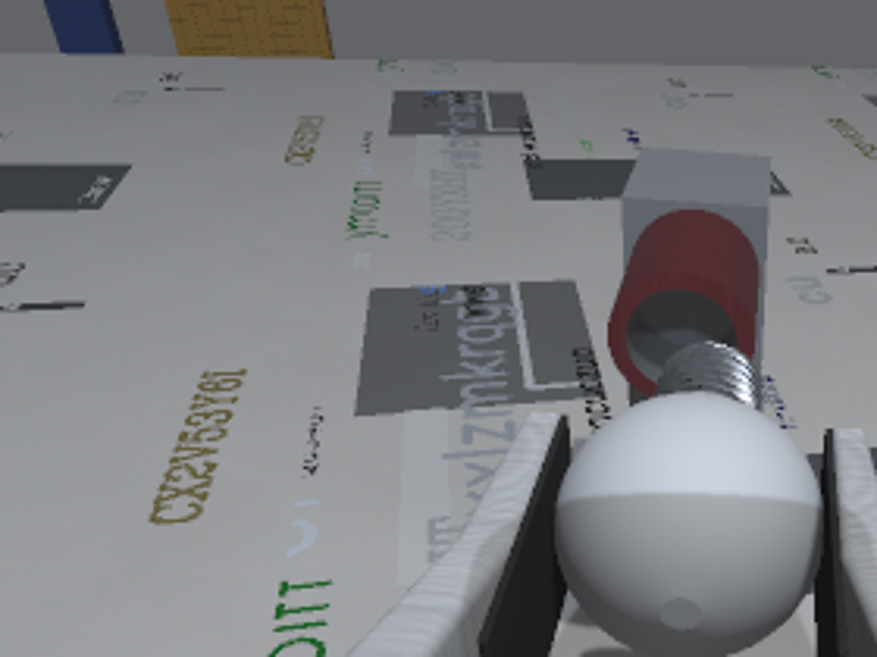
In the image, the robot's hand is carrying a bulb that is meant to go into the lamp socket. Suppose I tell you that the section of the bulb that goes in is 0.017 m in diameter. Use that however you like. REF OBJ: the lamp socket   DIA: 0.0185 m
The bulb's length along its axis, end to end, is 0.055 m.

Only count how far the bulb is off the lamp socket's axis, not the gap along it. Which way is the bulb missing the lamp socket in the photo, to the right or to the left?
It's missing it to the right.
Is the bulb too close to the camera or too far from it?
Too far
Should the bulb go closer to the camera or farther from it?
Closer
